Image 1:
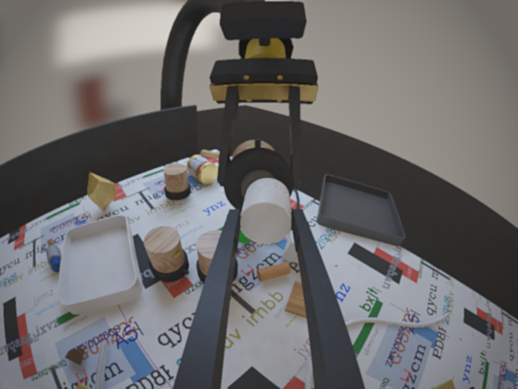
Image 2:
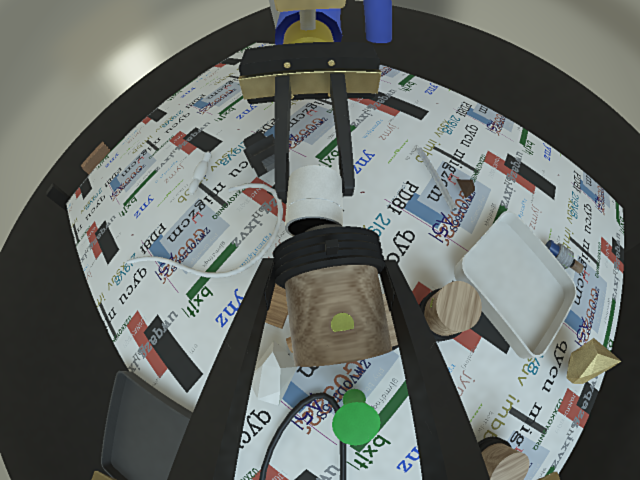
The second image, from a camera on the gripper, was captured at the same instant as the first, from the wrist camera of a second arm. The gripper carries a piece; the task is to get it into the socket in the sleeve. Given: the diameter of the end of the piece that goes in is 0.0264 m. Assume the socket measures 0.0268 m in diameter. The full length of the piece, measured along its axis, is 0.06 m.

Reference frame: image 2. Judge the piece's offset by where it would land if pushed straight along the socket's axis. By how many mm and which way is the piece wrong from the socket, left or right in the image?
5 mm right
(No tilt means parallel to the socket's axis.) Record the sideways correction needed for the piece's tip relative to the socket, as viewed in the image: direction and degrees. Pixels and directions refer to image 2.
Right, 9°
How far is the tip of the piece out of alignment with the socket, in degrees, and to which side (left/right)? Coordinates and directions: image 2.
9 degrees, left
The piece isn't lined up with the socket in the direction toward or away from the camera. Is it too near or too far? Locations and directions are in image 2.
Too near
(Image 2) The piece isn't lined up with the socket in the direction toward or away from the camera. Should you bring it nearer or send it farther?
Farther
